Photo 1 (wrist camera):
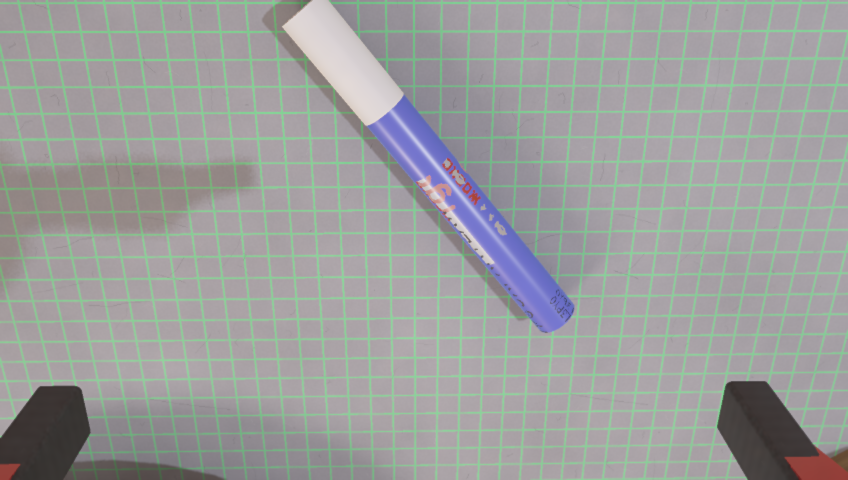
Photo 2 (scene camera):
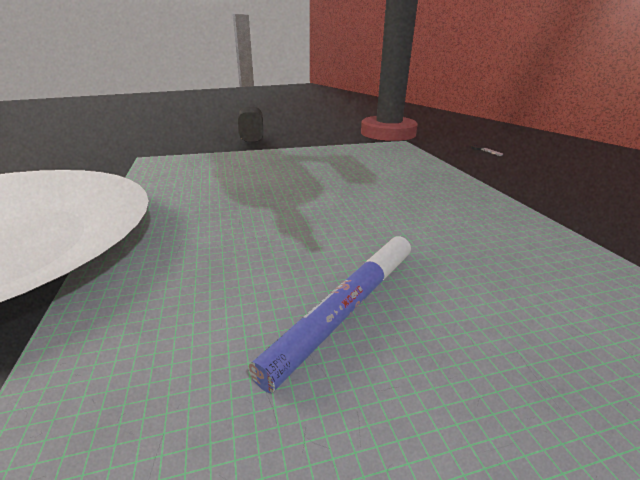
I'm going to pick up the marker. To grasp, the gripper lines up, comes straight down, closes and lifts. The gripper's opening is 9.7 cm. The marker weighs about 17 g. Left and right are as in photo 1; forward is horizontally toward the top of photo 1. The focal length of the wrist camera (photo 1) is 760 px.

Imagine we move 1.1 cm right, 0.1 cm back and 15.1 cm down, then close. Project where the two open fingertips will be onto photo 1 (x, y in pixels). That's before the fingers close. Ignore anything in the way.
[292, 134] and [581, 134]

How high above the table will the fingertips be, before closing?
0.5 cm

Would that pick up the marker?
Yes.
